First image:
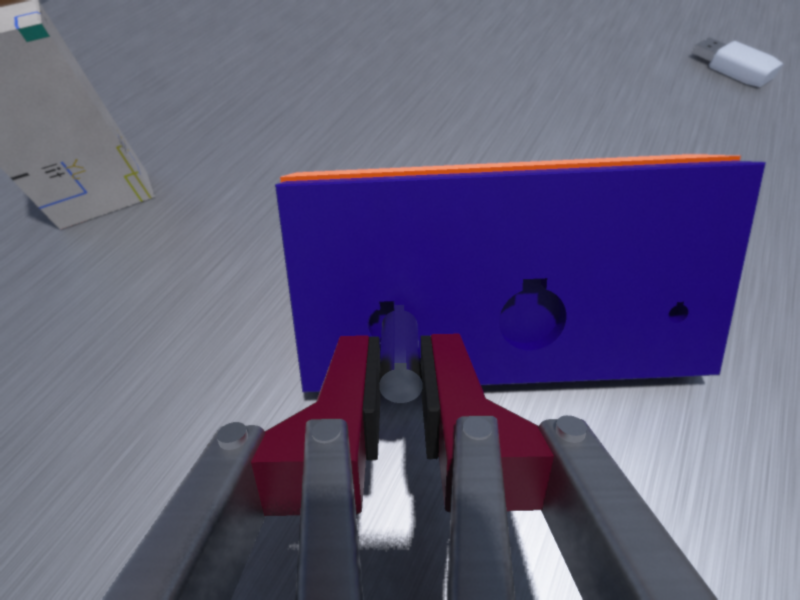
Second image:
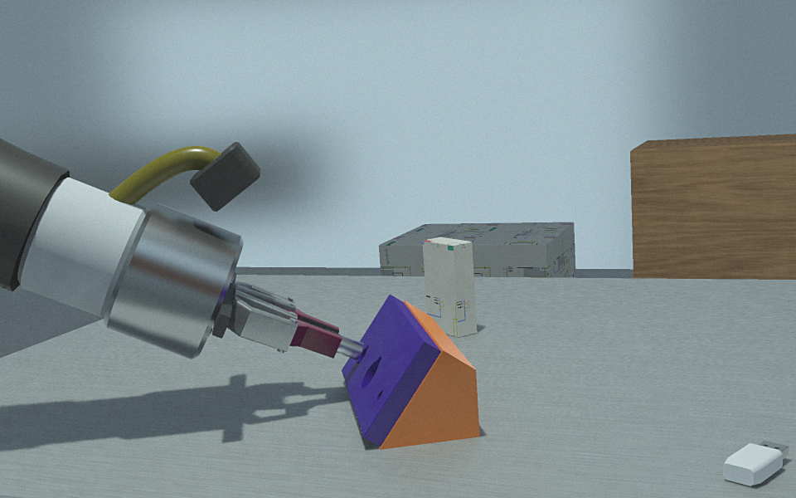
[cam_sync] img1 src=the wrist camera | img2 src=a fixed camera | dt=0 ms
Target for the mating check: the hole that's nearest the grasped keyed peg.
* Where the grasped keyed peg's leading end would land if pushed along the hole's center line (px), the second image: (363, 355)
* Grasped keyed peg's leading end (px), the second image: (359, 353)
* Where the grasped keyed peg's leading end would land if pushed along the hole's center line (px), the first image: (399, 321)
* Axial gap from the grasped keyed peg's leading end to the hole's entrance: 2.9 mm
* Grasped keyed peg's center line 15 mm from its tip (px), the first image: (400, 358)
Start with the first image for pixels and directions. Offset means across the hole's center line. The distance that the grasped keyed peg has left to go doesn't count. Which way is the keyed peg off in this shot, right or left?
It's off to the right.
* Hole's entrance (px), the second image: (362, 355)
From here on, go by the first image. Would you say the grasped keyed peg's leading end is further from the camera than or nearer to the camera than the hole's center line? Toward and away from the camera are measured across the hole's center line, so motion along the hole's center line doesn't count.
Nearer
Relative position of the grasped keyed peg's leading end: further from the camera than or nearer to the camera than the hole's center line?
Nearer
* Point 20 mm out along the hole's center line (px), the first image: (386, 359)
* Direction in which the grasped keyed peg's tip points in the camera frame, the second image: [0.91, 0.37, 0.21]
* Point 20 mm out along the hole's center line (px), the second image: (334, 339)
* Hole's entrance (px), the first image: (387, 326)
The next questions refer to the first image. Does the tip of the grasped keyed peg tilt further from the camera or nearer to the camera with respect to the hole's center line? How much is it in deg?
Nearer, 9 degrees
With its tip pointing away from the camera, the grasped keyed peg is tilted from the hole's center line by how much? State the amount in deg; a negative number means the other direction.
-9
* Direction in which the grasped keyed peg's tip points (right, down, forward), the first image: [-0.01, -0.48, 0.88]
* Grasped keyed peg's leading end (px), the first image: (399, 325)
